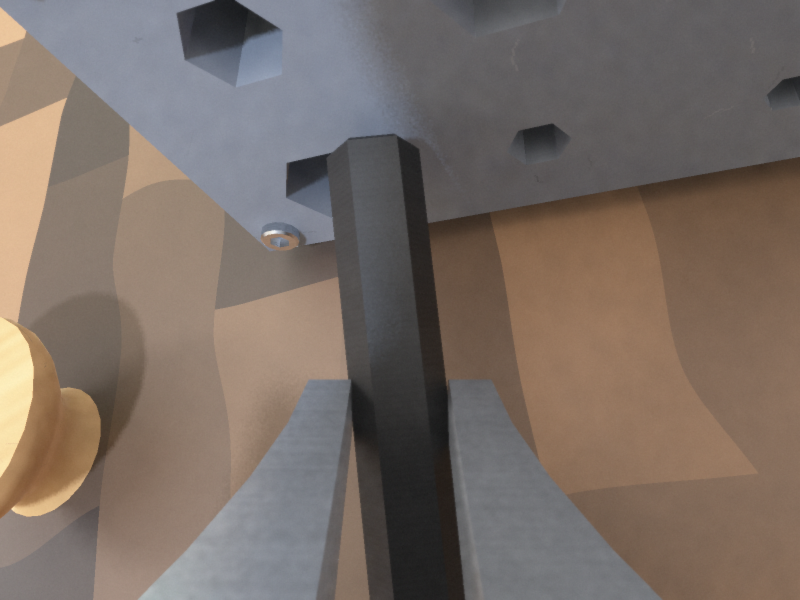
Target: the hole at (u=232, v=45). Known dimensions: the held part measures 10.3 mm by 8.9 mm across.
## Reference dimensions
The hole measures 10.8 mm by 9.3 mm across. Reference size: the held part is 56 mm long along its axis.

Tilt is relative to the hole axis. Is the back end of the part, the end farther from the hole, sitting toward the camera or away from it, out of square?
Away from it
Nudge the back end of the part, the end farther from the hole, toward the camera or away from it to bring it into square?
Toward the camera
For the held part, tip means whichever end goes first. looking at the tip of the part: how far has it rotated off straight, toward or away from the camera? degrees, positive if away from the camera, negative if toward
-17°
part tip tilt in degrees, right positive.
-10
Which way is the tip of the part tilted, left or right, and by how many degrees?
Left, 10 degrees
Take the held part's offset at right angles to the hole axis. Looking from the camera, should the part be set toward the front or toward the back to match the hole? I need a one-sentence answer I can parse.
It should be set toward the front.
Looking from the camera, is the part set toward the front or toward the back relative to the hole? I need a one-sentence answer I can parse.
It is set toward the back.
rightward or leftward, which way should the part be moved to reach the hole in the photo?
leftward
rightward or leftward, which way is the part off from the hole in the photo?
rightward
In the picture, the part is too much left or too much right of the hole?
Too much right
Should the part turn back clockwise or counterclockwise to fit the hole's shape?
counterclockwise
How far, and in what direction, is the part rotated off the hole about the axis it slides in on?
19 degrees clockwise
